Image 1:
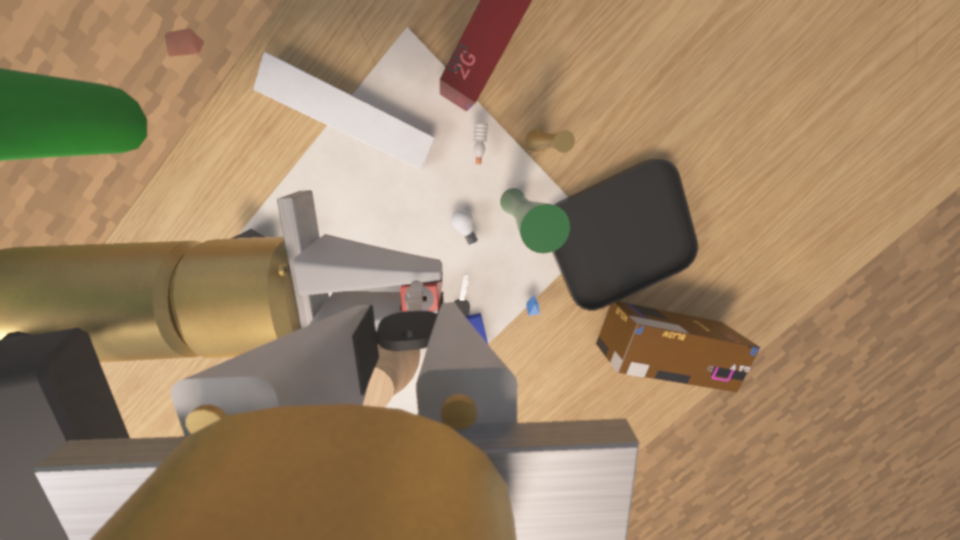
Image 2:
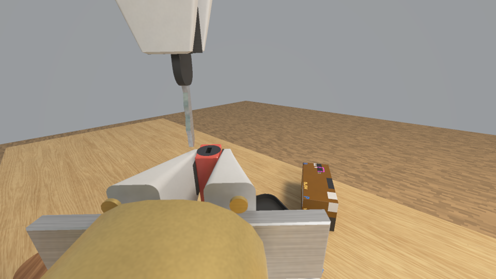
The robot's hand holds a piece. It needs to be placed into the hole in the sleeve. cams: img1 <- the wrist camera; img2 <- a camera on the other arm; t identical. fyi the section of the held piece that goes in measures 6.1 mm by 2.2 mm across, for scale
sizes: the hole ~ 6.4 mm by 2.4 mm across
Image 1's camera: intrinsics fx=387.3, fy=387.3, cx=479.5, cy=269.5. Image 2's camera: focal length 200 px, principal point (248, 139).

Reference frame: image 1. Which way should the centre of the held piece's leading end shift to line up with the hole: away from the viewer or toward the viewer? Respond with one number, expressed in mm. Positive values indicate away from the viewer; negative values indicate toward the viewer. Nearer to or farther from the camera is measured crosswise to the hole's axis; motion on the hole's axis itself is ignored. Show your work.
Image 1: tip at (415, 282), hole at (419, 298)
Image 2: tip at (191, 146), hole at (208, 150)
Let g be the gap along the axis, d the offset away from image 1's camera, and s the offset to the right in image 1
s ≈ -3.5 mm
In image 1 it looks -5.7 mm out along the axis: 0.41 g + 0.91 d + 0.02 s = -5.7
In image 2 it looks 3.0 mm out along the axis: 0.9 g - 0.24 d + 0.37 s = 3.0
Solving: g = 2.8 mm, d = -7.4 mm
Answer: 7.4

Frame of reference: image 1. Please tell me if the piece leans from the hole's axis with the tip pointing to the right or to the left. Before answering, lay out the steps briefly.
Tip at (415, 282)
30 mm back along its center line: (411, 316)
If it were straight, that would be at (403, 315)
The difference has a component of 8.1 px to the right
At about 3.1 px/mm, that's 8.1 / 3.1 = 2.6 mm
Its tail end leans asin(2.6 / 30) = 5° that way, so its tip points to the left
Answer: left

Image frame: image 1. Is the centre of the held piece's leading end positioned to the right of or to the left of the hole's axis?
left

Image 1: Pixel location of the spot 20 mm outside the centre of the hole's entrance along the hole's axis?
(412, 320)

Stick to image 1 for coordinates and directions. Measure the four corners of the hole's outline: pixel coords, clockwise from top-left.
(411, 296), (426, 295), (427, 301), (411, 301)

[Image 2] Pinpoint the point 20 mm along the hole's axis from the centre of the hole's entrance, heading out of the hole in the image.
(204, 112)

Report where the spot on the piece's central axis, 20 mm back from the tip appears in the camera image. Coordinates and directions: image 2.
(187, 106)

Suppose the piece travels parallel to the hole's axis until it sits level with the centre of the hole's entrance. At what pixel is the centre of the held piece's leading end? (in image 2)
(192, 151)

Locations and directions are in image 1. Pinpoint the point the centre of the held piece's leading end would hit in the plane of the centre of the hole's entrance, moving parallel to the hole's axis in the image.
(416, 280)
